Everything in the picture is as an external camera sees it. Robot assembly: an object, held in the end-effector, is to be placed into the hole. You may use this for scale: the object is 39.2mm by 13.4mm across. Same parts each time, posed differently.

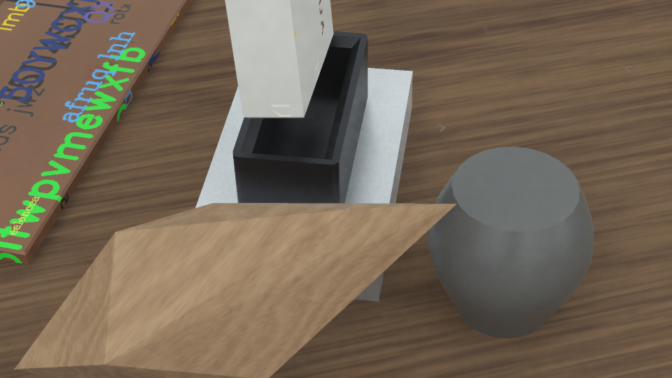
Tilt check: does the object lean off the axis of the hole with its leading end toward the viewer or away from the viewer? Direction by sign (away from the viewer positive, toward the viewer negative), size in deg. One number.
-8.5
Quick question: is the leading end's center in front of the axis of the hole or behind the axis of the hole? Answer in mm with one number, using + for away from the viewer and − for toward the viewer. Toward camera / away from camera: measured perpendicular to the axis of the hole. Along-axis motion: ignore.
+1.7
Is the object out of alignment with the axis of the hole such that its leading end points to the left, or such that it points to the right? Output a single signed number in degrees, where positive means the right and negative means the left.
+3.4
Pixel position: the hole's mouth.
(303, 91)

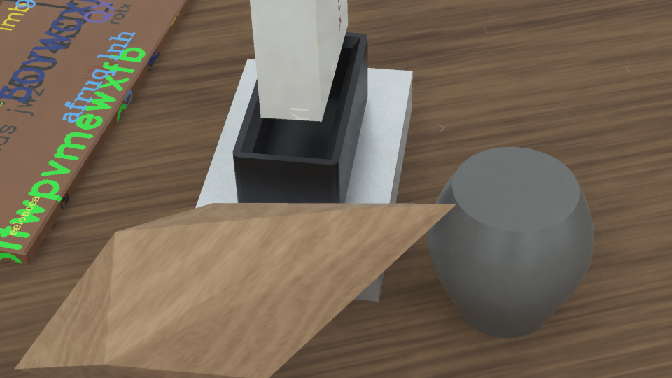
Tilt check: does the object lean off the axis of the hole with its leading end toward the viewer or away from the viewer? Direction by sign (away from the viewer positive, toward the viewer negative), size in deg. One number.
-2.1
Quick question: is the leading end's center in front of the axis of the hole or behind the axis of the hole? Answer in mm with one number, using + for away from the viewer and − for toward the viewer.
+3.8
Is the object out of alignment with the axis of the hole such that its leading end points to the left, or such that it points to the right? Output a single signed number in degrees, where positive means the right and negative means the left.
+0.7
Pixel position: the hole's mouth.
(303, 91)

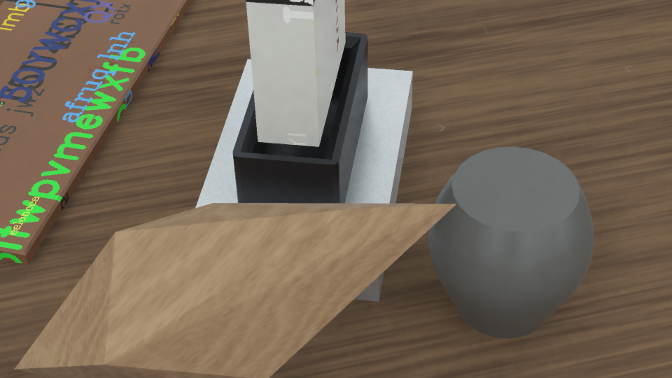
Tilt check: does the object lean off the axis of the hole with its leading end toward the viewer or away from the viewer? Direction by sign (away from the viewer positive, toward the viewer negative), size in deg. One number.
0.0
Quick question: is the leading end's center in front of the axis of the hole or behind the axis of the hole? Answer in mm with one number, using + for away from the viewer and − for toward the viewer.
0.0
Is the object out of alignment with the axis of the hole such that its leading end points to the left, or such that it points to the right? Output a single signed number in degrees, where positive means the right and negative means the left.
0.0
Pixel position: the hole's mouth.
(303, 91)

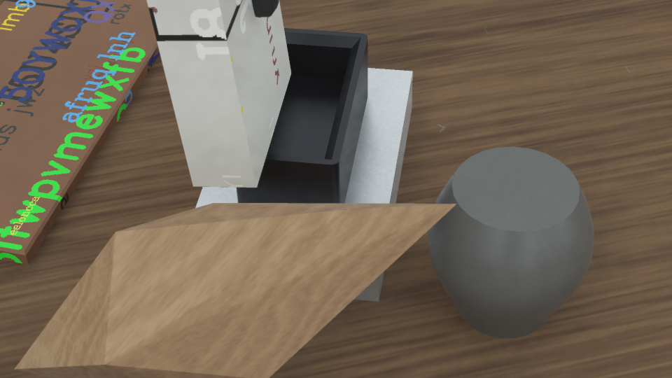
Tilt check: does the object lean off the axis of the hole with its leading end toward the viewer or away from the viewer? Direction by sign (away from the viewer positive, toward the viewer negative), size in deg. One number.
-1.4
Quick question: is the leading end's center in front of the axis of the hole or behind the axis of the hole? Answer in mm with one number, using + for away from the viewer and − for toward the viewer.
-16.5
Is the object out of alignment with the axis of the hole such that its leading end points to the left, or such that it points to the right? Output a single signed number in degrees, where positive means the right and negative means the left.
+5.0
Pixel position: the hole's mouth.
(303, 91)

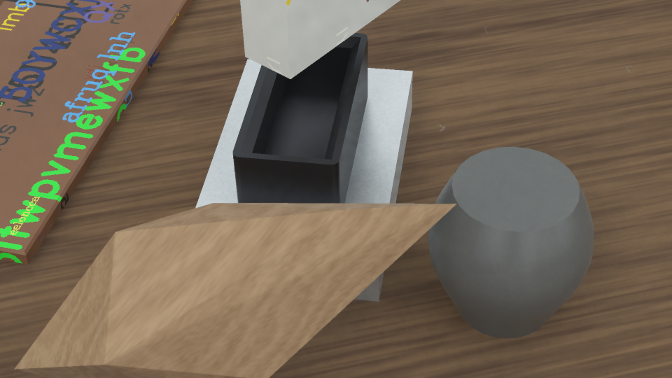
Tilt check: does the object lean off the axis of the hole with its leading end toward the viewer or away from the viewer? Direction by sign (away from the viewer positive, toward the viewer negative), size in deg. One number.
0.0
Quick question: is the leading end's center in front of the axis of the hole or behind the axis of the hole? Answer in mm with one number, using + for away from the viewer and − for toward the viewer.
+9.7
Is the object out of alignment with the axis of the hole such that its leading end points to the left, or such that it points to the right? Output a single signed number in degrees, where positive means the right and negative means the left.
0.0
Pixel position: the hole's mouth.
(303, 91)

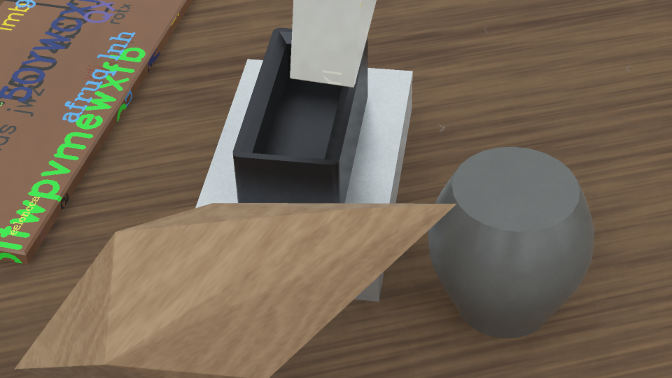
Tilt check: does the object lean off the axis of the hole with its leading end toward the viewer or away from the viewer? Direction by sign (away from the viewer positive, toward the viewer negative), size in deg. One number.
-1.4
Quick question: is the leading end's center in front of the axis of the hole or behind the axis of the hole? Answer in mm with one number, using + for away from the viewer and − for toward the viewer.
-0.9
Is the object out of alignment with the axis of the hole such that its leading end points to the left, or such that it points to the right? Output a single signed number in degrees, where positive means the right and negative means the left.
-4.8
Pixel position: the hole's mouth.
(303, 91)

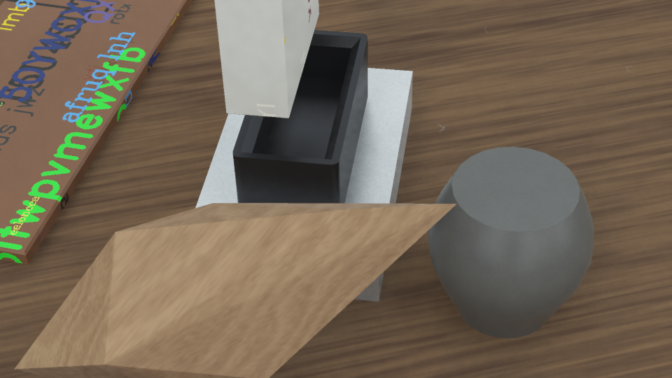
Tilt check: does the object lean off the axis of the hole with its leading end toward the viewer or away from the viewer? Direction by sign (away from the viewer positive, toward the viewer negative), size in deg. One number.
0.0
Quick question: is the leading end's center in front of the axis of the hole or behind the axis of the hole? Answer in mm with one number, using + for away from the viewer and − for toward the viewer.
-0.8
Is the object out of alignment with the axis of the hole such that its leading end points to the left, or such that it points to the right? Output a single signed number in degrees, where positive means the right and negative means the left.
0.0
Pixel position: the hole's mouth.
(303, 91)

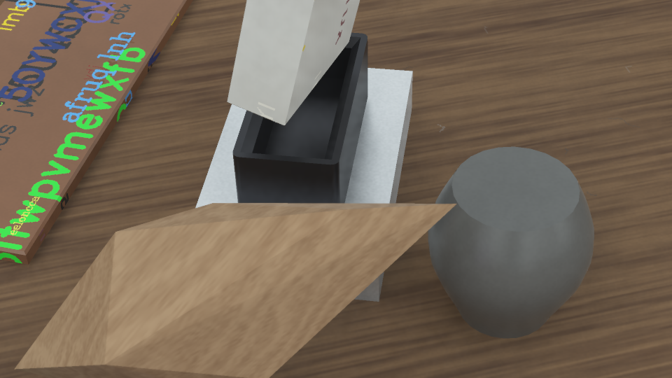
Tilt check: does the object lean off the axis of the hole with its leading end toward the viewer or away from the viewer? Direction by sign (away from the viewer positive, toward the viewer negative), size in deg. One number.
-1.3
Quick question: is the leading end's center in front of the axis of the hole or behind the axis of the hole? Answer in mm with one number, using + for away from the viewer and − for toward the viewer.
-2.1
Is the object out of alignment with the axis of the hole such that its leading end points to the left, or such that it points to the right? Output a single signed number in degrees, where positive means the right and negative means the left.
-13.5
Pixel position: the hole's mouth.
(303, 91)
